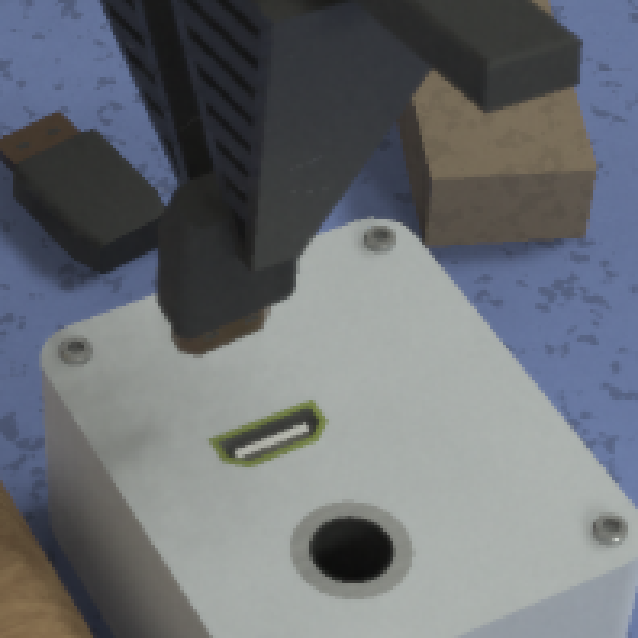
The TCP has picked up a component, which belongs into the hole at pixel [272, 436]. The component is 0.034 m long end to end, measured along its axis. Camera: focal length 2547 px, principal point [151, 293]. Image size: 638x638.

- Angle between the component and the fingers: 21 degrees
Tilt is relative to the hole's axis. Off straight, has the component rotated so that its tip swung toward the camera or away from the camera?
Away from the camera
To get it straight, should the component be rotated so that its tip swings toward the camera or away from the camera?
Toward the camera
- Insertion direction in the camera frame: [0.01, 0.69, 0.72]
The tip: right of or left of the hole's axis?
Left
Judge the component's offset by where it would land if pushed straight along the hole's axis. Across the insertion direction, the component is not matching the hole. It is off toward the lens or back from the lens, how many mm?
Back from the lens, 4.6 mm.
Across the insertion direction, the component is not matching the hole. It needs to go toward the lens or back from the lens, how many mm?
Toward the lens, 4.6 mm.
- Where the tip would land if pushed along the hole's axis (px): [221, 410]
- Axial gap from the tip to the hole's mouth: 16.3 mm
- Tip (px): [223, 331]
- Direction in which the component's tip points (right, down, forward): [-0.01, 0.54, 0.84]
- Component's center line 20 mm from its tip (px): [229, 249]
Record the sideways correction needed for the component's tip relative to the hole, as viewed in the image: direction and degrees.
Right, 2°
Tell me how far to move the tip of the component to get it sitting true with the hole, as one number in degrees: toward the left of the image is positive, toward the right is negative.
-2°
